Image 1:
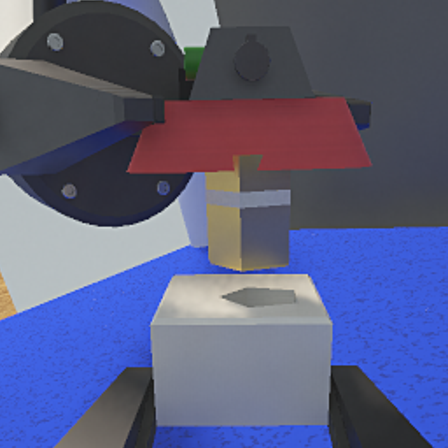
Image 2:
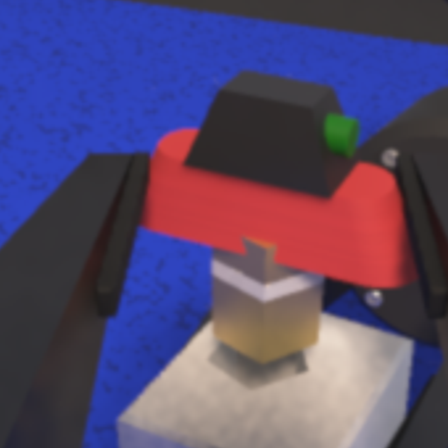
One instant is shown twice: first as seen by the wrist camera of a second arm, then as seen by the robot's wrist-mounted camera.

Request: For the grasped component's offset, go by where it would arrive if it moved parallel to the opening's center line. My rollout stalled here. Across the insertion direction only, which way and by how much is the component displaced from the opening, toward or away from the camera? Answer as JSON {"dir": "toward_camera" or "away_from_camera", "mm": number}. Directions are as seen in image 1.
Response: {"dir": "away_from_camera", "mm": 1.8}
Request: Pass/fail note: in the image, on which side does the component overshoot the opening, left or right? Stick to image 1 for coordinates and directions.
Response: Left
